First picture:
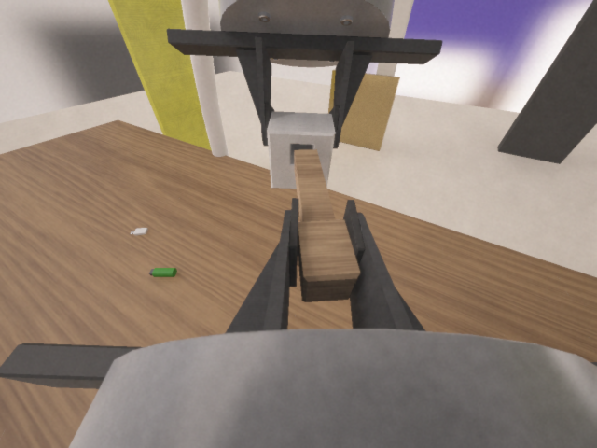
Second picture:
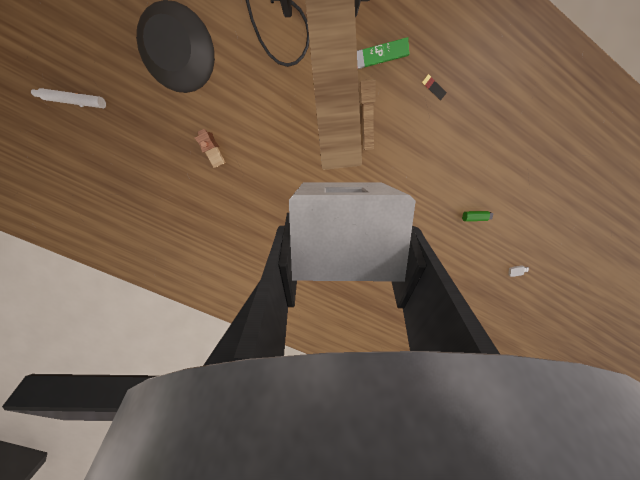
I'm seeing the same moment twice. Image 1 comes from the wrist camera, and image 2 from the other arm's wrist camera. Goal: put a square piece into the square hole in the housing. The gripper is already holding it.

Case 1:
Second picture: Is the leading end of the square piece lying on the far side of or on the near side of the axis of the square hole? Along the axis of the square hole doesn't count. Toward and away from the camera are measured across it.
near side

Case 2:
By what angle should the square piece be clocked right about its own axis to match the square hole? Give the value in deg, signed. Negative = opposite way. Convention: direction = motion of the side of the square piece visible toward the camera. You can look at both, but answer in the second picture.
-0.8

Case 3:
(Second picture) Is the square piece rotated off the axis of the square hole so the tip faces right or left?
right

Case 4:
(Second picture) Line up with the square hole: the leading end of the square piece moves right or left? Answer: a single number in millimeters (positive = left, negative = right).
-1.6
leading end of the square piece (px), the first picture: [305, 159]
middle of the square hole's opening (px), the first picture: [301, 155]
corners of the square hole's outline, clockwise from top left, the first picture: [290, 144], [313, 144], [312, 165], [290, 164]
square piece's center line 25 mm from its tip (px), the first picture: [311, 192]
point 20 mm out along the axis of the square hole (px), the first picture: [300, 178]
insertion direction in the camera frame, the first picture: [0.03, -0.73, 0.68]
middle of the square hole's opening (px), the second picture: [345, 189]
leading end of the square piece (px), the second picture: [340, 167]
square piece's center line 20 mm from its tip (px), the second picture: [334, 88]
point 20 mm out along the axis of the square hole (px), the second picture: [347, 116]
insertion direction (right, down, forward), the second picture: [0.00, 0.94, 0.33]
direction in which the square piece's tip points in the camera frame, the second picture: [0.10, 0.94, 0.32]
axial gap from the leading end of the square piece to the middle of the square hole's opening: 6.6 mm
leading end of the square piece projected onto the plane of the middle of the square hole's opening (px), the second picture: [339, 190]
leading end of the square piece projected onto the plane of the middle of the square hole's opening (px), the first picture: [305, 152]
